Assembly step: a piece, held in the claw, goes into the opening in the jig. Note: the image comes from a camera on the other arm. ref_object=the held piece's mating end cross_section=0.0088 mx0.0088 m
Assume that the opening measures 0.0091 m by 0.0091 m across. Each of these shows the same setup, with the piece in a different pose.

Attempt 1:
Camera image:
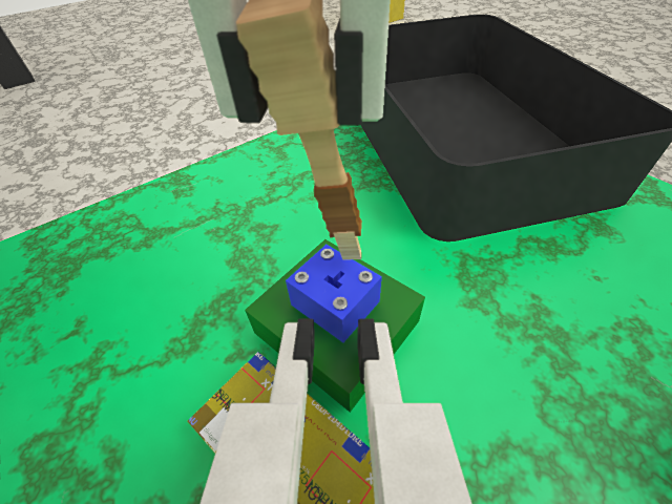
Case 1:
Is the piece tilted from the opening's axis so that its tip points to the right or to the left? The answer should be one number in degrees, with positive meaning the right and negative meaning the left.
10
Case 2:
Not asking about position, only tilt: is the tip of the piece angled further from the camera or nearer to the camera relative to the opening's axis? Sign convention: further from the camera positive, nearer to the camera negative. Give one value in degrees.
6
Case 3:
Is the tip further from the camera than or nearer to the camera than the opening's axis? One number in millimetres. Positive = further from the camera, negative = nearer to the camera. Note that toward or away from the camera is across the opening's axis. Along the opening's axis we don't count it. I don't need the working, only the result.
8.3
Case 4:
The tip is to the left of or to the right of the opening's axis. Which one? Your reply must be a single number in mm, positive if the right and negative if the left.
7.9

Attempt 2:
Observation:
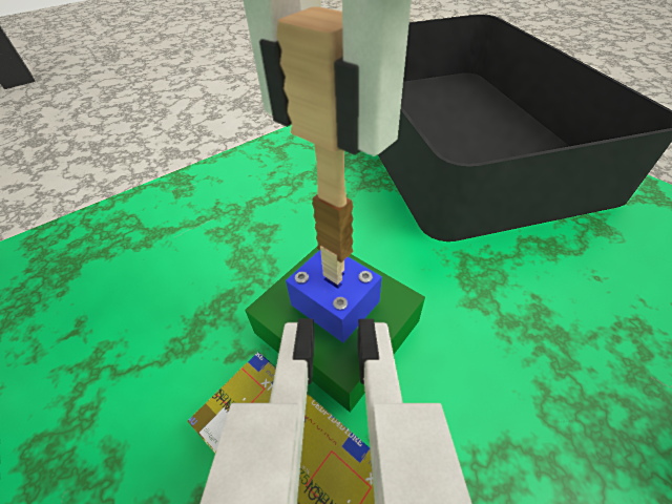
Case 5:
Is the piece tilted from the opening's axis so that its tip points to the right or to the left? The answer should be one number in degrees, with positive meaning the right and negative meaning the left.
0
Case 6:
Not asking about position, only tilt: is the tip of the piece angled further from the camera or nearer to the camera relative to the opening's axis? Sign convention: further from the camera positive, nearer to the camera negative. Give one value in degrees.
0
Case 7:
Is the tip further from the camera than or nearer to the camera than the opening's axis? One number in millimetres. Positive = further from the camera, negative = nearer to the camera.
0.0
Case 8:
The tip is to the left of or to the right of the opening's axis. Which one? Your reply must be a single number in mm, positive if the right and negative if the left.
0.0

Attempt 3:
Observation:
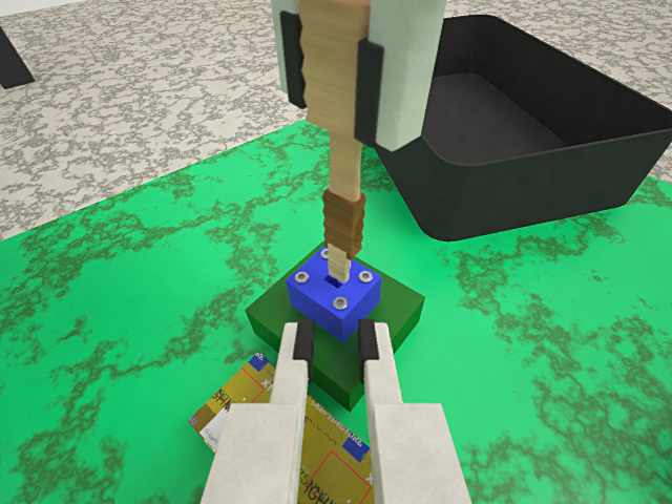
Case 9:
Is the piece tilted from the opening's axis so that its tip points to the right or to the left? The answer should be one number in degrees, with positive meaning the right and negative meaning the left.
-2
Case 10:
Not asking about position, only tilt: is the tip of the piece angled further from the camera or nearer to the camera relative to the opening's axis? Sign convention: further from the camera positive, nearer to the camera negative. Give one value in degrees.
1
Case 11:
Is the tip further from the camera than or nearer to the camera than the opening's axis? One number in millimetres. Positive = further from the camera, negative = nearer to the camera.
-4.3
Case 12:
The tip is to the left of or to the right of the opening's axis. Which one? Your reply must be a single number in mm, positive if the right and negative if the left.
2.7

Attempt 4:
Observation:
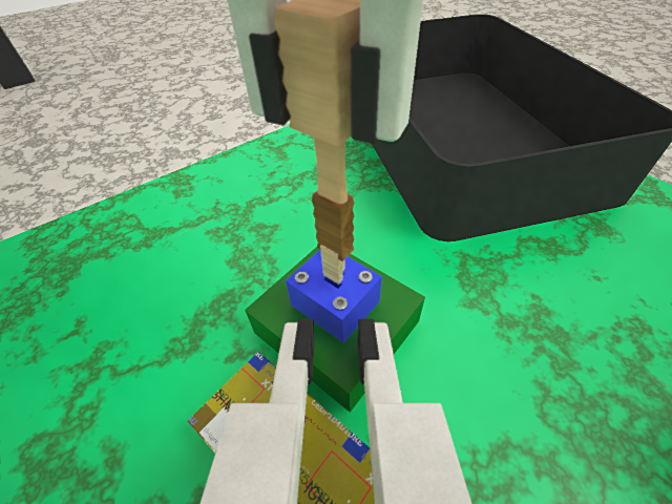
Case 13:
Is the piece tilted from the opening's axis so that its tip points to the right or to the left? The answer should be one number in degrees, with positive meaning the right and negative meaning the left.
0
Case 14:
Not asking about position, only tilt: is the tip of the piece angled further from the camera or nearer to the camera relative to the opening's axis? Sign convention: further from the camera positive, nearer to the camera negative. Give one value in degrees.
0
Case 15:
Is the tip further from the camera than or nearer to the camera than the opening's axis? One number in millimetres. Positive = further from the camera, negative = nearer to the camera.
-2.2
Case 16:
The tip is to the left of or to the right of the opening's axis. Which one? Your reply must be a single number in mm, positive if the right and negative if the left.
0.2

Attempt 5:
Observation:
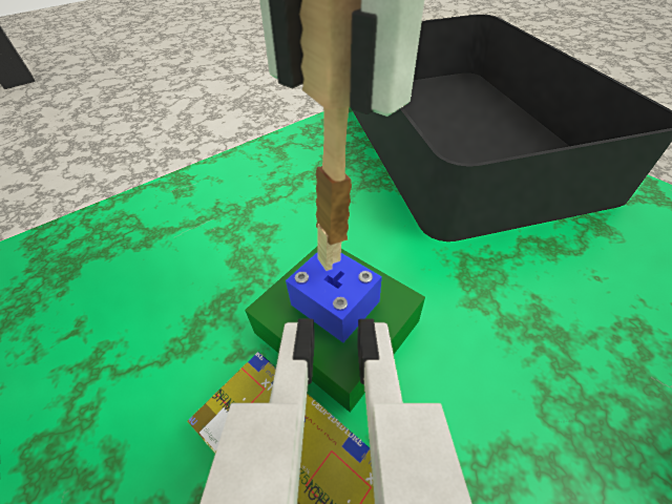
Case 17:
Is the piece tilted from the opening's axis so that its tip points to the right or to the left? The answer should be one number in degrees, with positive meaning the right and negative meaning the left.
-4
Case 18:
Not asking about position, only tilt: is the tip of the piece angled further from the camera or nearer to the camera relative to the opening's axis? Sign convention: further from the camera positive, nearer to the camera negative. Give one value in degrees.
-6
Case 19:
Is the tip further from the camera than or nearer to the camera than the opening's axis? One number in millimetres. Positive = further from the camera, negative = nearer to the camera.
0.9
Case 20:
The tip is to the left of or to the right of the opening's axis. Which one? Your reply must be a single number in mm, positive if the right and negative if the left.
-2.4

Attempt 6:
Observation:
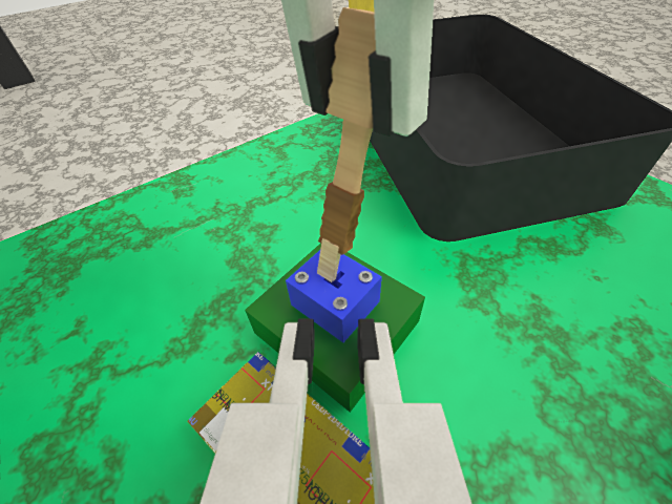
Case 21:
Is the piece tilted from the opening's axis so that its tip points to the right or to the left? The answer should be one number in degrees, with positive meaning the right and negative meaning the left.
-12
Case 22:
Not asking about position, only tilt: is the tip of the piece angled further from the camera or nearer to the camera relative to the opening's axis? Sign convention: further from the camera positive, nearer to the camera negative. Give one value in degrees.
-11
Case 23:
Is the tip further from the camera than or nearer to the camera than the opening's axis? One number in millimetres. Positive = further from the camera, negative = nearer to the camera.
1.8
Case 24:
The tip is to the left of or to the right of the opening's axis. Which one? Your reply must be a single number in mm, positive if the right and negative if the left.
-3.1

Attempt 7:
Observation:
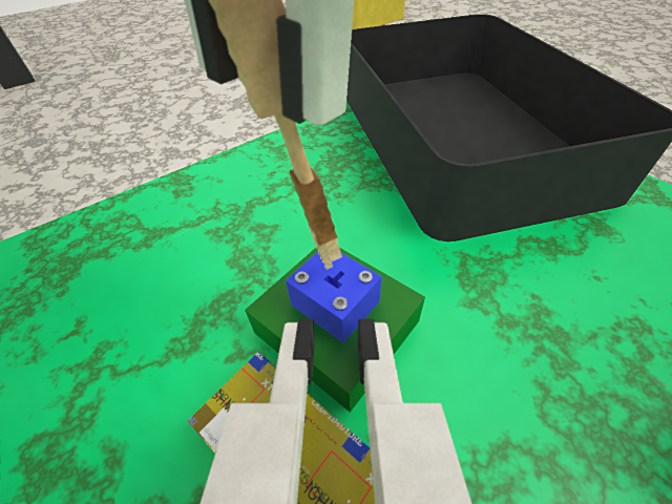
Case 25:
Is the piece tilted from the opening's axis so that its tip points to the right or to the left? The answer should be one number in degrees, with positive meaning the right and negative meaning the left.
10
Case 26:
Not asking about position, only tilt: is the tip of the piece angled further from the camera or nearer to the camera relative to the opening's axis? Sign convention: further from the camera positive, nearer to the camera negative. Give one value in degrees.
-2
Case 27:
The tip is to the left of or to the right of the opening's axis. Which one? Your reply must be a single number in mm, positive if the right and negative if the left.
-1.5

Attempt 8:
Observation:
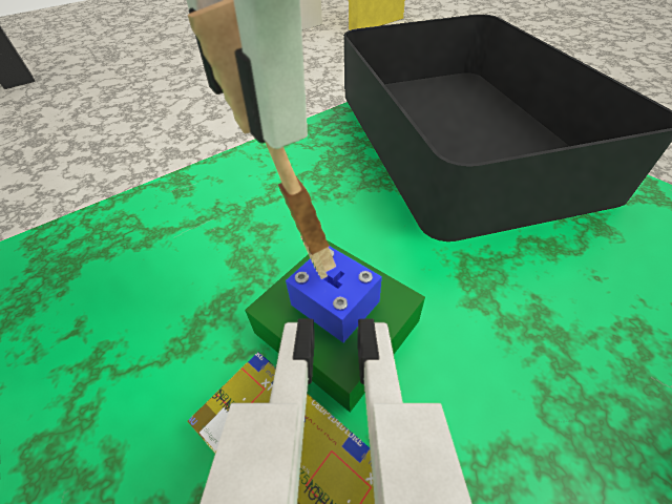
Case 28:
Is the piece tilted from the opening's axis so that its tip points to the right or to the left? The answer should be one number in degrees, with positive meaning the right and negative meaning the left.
13
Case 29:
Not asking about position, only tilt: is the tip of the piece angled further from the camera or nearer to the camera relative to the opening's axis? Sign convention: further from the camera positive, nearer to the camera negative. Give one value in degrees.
-7
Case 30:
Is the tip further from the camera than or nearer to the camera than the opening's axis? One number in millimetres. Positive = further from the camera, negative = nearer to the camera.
-0.6
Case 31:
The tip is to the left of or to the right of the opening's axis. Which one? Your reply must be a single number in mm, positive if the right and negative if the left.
-4.4
